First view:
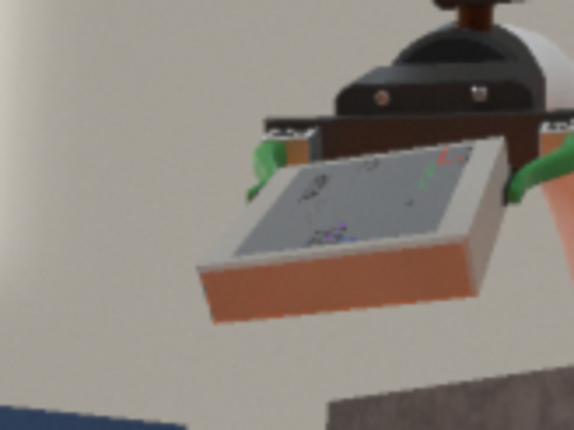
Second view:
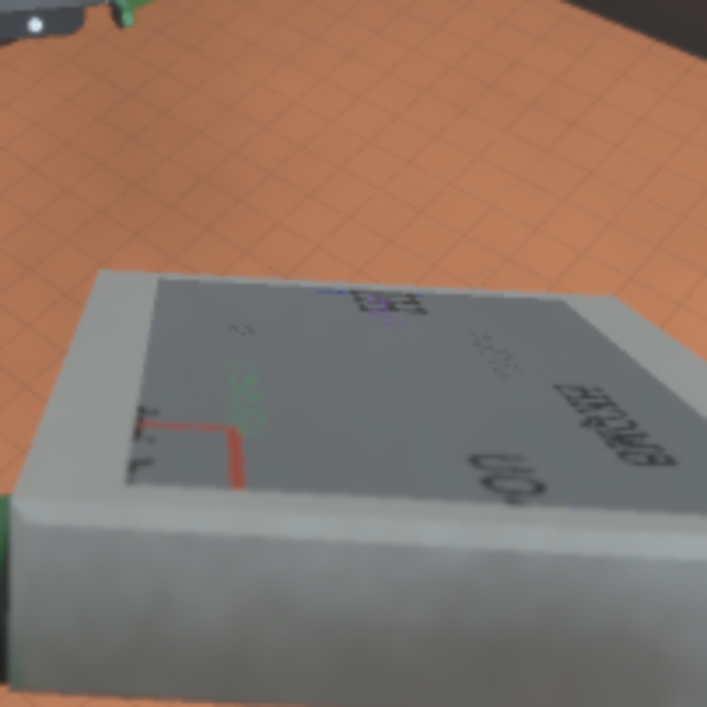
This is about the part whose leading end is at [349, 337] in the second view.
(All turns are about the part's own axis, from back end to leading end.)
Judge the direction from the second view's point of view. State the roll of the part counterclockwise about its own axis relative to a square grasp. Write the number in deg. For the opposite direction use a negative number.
-6.5
